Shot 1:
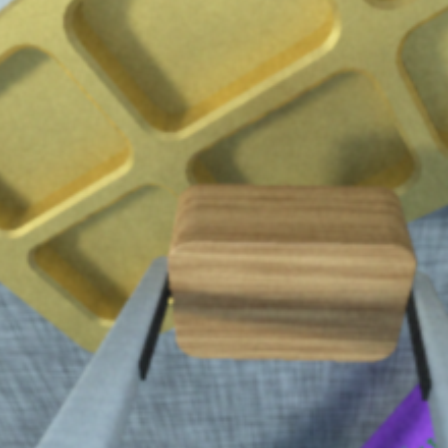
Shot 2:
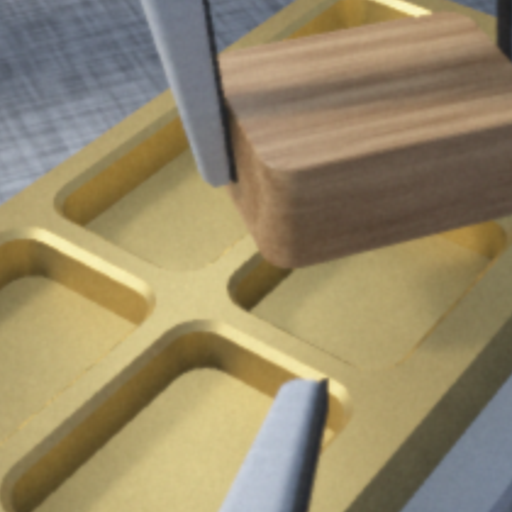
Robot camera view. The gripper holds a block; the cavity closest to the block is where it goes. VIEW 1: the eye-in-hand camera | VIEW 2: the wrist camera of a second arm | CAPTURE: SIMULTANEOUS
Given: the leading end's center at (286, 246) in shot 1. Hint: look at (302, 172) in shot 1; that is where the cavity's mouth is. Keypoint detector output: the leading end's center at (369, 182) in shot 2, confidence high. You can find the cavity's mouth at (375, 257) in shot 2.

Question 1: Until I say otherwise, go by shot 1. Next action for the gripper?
Roll the block 33° counterclockwise, as seen from its rear end. Move the block 6.0 mm right and 5.5 mm towards the camera. Then guide it straight in.
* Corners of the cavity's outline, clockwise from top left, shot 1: (181, 166), (360, 63), (423, 178), (257, 257)
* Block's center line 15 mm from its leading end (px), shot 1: (287, 283)
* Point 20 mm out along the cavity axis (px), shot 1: (306, 212)
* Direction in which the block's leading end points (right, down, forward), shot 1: [0.03, -0.67, 0.74]
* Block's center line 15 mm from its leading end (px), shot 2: (373, 121)
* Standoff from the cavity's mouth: 27.6 mm
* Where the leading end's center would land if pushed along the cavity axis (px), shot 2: (364, 279)
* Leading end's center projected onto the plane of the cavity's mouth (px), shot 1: (284, 189)
